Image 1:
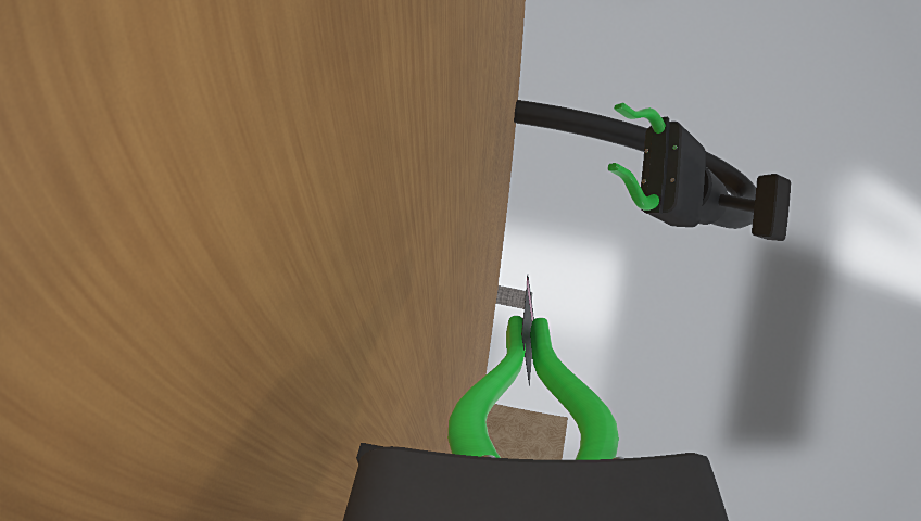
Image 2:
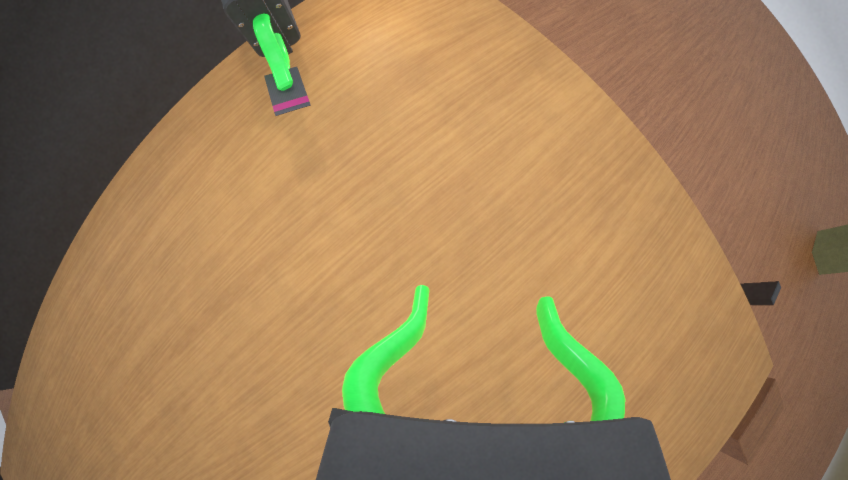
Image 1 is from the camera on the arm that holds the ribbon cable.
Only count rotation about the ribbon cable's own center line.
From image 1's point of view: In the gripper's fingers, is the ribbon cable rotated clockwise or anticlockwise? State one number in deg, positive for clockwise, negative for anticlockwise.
-17
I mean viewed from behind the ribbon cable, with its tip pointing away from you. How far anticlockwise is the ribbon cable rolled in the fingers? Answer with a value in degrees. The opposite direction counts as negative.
17
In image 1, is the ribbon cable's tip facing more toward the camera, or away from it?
Away
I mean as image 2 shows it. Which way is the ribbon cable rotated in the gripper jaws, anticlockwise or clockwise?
Clockwise
